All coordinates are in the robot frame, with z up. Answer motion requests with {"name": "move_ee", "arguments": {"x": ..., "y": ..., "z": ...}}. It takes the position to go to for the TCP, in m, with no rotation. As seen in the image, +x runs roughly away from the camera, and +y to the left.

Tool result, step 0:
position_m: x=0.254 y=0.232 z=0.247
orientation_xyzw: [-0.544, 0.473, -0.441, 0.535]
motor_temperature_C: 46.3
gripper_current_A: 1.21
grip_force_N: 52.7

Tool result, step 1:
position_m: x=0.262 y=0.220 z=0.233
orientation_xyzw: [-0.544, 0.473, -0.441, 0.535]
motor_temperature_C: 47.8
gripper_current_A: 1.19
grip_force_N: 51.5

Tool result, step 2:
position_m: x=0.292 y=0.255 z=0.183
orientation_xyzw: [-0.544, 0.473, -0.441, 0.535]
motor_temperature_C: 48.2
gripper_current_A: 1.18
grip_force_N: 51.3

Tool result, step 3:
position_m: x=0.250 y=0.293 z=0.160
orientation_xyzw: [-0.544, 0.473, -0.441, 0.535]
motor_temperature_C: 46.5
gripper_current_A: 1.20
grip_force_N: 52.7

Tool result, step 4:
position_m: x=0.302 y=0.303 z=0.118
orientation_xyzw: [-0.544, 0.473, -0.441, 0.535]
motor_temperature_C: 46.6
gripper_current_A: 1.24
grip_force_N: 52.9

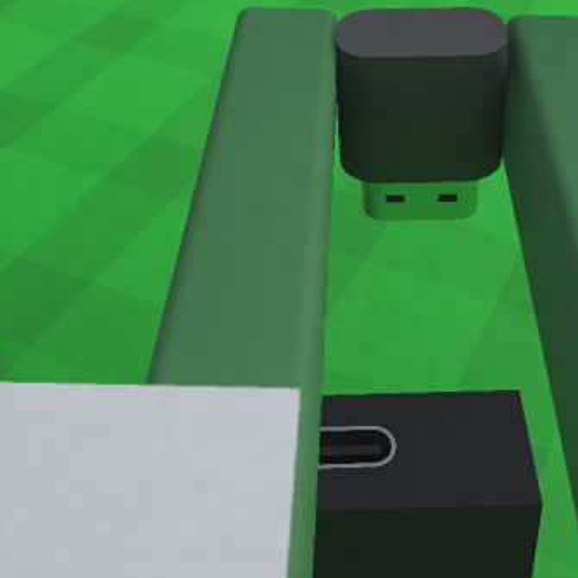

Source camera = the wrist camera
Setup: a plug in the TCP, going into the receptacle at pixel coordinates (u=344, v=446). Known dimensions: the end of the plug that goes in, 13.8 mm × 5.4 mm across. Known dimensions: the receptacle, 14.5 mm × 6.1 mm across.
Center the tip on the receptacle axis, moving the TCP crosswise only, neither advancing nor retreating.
{"name": "move_ee", "arguments": {"x": 0.307, "y": 0.314, "z": 0.118}}
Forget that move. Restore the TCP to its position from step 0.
{"name": "move_ee", "arguments": {"x": 0.254, "y": 0.232, "z": 0.247}}
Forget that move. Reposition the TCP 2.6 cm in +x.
{"name": "move_ee", "arguments": {"x": 0.328, "y": 0.303, "z": 0.118}}
